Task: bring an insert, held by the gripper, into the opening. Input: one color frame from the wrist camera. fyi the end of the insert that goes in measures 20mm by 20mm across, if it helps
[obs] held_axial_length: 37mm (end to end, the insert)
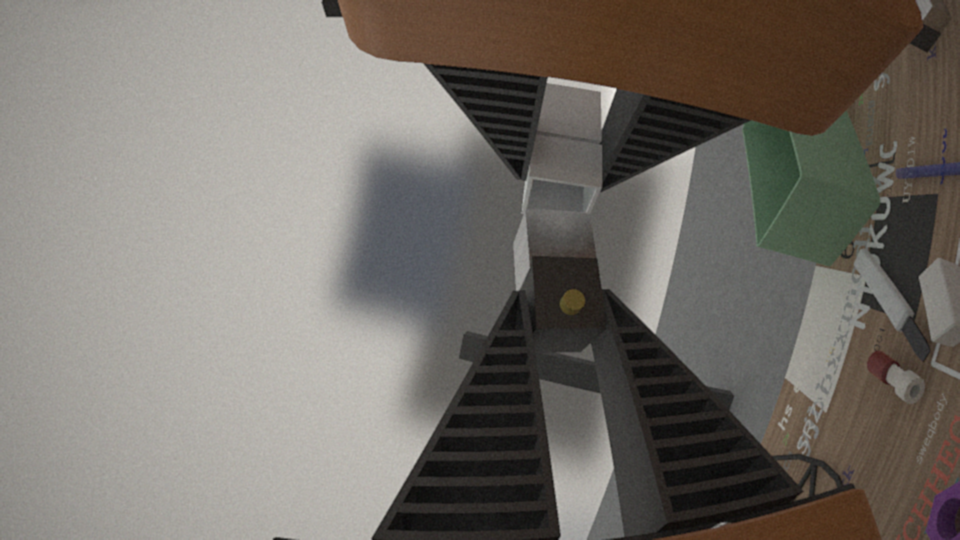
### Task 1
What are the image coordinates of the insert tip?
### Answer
(549, 226)

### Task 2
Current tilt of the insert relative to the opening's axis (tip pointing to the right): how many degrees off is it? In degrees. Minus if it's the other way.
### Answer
-9

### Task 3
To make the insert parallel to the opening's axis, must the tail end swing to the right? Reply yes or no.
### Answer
No

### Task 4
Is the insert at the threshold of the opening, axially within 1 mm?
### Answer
No

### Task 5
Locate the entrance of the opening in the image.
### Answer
(559, 201)

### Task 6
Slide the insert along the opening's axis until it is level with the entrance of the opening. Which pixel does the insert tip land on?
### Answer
(552, 194)

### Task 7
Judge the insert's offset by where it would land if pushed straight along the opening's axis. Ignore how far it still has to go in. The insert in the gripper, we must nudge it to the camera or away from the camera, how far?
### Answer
Away from the camera, 4 mm.

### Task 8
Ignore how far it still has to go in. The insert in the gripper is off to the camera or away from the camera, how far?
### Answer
To the camera, 4 mm.

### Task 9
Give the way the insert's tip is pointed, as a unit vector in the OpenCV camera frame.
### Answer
[-0.02, -0.90, 0.44]

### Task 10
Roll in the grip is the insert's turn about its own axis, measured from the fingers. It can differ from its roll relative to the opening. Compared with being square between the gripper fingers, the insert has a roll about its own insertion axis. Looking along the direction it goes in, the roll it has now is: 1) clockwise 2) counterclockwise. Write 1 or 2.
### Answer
1

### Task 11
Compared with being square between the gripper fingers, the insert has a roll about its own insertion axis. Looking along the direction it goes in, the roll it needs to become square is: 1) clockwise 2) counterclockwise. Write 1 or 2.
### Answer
2

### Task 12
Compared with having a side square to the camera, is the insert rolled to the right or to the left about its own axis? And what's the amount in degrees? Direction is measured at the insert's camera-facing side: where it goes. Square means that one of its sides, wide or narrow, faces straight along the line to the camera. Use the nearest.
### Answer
Right, 17 deg

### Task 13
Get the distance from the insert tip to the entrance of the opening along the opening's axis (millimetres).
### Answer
12 mm
